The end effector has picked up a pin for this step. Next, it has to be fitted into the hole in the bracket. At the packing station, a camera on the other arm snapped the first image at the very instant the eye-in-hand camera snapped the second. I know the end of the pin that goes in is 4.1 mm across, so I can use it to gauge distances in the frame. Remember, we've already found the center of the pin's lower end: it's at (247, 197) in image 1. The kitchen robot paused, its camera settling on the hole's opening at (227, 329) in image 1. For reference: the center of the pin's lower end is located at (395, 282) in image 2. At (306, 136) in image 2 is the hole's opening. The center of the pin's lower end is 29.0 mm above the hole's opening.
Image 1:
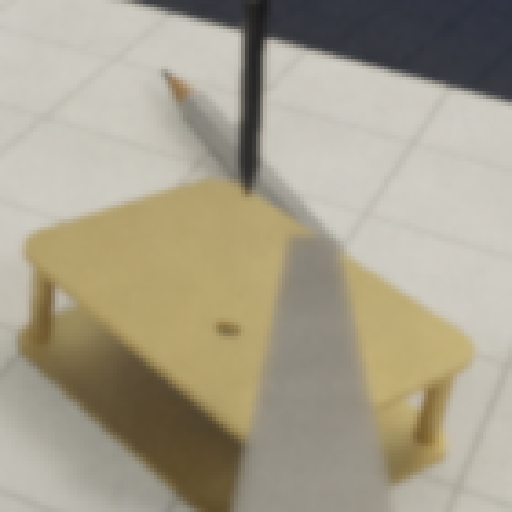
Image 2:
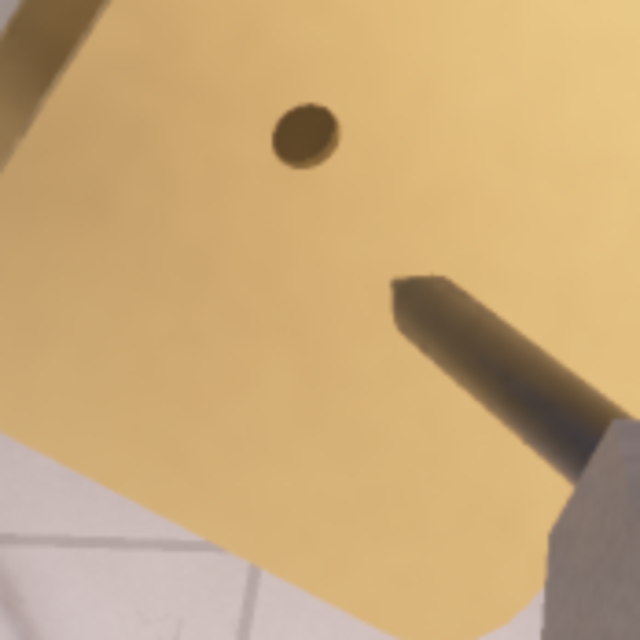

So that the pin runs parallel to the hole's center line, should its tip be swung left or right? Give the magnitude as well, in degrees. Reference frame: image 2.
right, 1°
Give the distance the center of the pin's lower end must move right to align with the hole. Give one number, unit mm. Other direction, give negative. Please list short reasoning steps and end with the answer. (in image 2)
Tip at (395, 282), hole at (306, 136)
Gap along the axis ≈ 29.0 mm
Pushed straight in, it lands at (282, 137)
Its miss has a component of 23.6 px left
Scale that way ≈ 13.86 px/mm
Offset = 23.6 / 13.86 = 1.7 mm
Answer: 1.7
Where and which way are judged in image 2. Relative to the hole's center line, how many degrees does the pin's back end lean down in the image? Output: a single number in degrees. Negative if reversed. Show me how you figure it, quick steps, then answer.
Tip at (395, 282)
20 mm back along its center line: (518, 382)
If it were straight, that would be at (506, 424)
The difference has a component of 41.9 px up in the image
At about 18.28 px/mm, that's 41.9 / 18.28 = 2.3 mm
Its back end leans asin(2.3 / 20) = 7° that way, so its tip points down in the image
Answer: -7
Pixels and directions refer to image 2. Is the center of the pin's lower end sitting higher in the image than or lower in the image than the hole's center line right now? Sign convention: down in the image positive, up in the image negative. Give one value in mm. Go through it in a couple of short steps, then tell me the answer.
Tip at (395, 282), hole at (306, 136)
Gap along the axis ≈ 29.0 mm
Pushed straight in, it lands at (282, 137)
Its miss has a component of 0.7 px down in the image
Scale that way ≈ 13.5 px/mm
Offset = 0.7 / 13.5 = 0.1 mm
Answer: 0.1
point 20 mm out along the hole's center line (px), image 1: (243, 237)
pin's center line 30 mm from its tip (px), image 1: (254, 31)
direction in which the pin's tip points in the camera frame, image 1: [0.01, 0.86, 0.51]
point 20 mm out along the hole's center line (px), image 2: (382, 230)
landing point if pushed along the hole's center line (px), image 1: (224, 333)
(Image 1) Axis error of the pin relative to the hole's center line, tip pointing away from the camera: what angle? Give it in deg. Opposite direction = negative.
-2
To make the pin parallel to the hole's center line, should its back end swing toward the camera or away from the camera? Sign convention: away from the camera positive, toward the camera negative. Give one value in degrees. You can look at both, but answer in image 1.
-2
